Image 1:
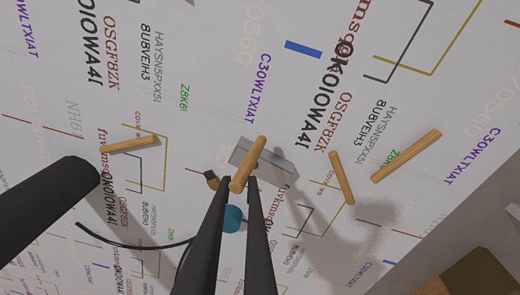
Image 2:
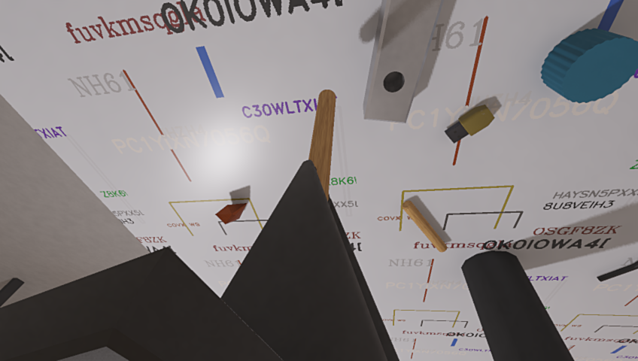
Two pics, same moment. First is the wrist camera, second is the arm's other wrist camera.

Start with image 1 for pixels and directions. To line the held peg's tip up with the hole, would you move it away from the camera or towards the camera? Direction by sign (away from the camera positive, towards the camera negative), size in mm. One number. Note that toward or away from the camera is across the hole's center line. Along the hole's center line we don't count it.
39.7
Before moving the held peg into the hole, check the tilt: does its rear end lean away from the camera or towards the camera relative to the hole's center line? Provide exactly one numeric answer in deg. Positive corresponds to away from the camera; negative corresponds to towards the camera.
-1
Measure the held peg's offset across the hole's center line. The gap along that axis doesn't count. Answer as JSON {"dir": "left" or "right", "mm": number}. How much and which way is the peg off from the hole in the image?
{"dir": "right", "mm": 2.5}
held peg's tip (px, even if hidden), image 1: (262, 139)
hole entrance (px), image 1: (253, 164)
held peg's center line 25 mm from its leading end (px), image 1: (255, 150)
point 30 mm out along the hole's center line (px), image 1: (249, 181)
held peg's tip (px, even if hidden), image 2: (327, 96)
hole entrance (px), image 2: (393, 82)
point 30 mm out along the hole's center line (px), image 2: (400, 103)
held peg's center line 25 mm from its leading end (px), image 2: (324, 120)
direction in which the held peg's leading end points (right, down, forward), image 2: [0.08, -0.74, 0.67]
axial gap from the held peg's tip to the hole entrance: 10.3 mm
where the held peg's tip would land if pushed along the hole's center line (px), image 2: (328, 89)
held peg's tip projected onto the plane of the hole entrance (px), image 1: (263, 134)
